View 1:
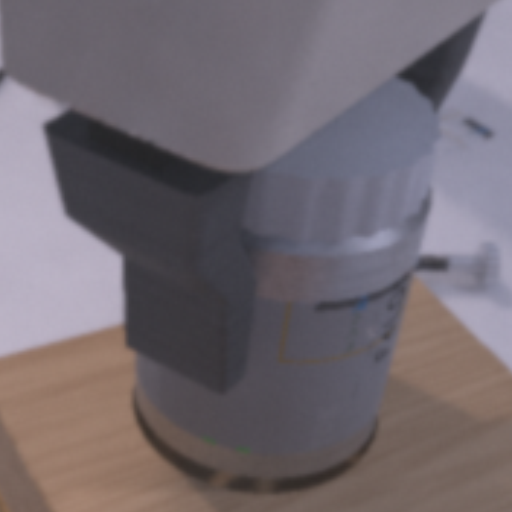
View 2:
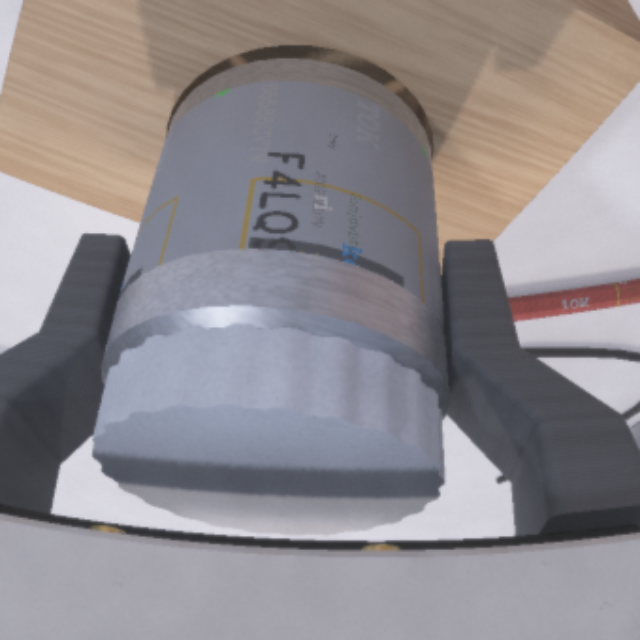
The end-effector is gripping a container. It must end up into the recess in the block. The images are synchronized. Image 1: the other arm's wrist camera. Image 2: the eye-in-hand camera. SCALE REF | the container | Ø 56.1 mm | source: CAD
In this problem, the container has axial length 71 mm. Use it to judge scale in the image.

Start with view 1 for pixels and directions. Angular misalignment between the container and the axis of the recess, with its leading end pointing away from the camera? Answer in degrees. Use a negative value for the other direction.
-2
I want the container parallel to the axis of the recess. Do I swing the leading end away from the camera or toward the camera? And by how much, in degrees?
2° away
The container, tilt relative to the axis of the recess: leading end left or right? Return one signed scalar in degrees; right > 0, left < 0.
-1
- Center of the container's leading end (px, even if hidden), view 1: (256, 396)
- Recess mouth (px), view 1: (256, 400)
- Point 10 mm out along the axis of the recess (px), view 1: (260, 368)
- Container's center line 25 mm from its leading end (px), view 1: (269, 308)
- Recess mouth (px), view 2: (299, 156)
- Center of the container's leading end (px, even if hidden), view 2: (298, 160)
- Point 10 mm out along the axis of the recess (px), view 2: (297, 189)
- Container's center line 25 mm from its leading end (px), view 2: (288, 252)
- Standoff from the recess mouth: 1.2 mm
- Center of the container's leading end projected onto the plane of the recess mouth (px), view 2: (298, 156)
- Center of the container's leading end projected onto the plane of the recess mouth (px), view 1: (256, 400)
